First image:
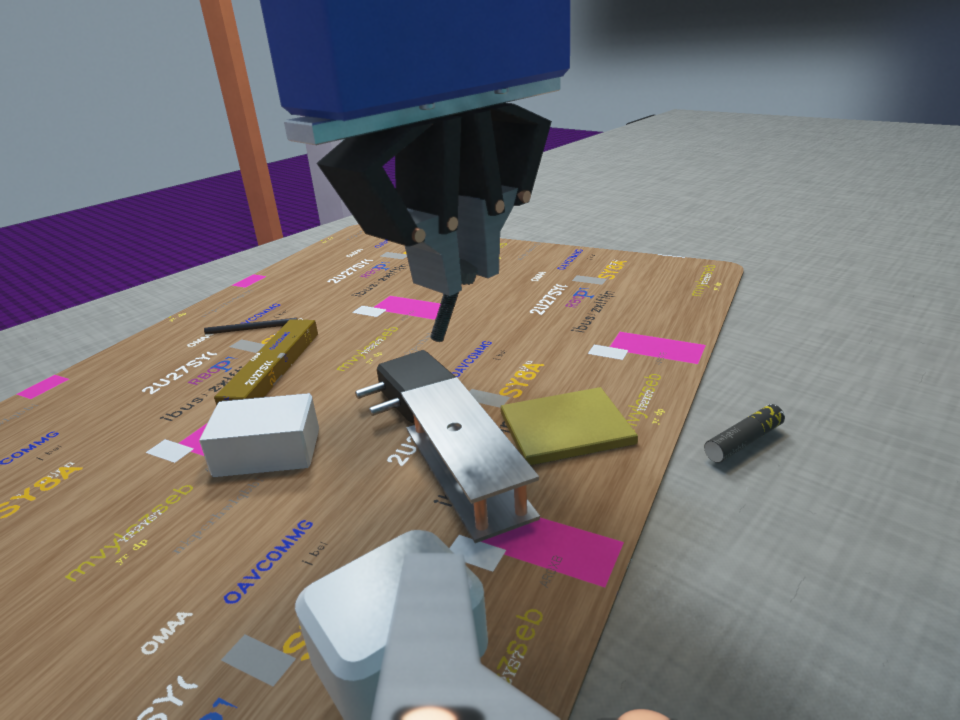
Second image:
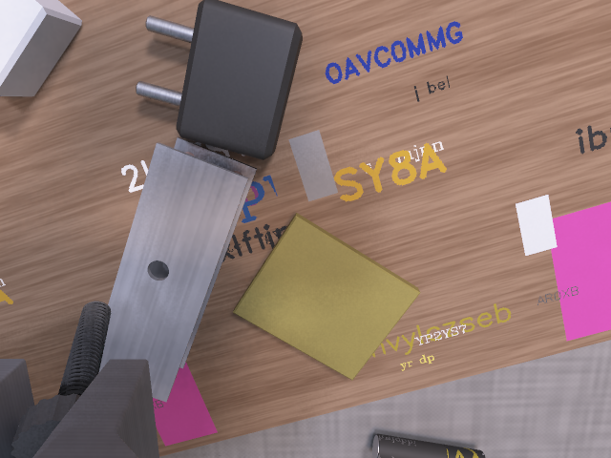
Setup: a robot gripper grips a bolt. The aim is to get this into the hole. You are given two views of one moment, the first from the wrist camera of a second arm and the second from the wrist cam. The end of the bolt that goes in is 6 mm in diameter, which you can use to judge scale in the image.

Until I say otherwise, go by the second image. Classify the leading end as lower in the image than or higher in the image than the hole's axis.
higher

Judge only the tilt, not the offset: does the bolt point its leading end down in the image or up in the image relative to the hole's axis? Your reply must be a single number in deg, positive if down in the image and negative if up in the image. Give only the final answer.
-15

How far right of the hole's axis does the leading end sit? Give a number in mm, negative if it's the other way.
+1
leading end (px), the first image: [436, 338]
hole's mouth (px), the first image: [454, 426]
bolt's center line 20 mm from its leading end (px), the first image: [450, 295]
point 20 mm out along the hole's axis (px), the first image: [450, 387]
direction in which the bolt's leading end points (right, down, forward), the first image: [-0.30, 0.83, 0.47]
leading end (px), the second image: [96, 310]
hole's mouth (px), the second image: [158, 270]
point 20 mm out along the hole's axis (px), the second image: [132, 297]
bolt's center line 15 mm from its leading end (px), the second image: [84, 362]
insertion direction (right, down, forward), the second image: [0.01, -0.28, 0.96]
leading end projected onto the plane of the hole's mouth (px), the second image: [158, 251]
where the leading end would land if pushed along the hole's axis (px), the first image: [445, 420]

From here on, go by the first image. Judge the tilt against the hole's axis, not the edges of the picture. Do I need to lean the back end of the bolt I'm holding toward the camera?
No.

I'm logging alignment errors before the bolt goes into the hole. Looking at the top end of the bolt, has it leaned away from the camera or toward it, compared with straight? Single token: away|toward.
toward
